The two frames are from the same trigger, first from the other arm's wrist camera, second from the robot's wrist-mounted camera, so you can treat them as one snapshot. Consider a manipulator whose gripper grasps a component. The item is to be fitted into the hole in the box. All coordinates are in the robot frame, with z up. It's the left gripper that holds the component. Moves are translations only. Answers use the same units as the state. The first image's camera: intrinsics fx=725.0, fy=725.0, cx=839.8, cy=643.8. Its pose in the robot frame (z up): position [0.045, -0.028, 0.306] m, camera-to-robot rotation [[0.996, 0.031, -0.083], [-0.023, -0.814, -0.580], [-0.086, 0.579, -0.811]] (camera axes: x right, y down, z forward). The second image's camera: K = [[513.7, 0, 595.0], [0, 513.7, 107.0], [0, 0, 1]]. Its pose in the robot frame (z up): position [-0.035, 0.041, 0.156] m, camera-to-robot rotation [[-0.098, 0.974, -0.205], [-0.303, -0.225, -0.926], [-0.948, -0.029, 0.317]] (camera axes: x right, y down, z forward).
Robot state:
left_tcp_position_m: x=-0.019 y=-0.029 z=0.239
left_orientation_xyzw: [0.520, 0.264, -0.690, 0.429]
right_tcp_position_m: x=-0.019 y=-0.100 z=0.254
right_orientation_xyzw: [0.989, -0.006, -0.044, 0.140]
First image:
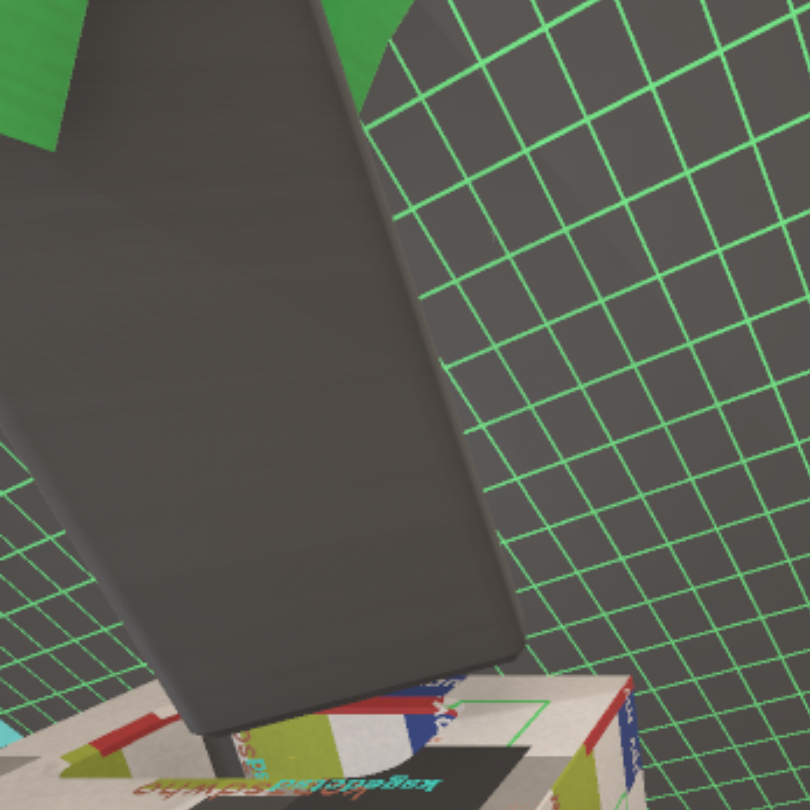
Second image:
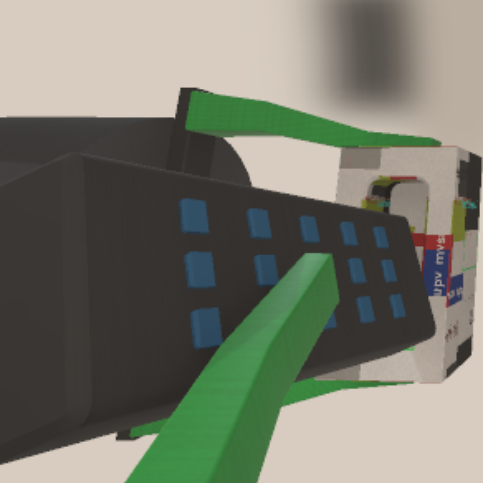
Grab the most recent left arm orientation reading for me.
[0.520, 0.264, -0.690, 0.429]
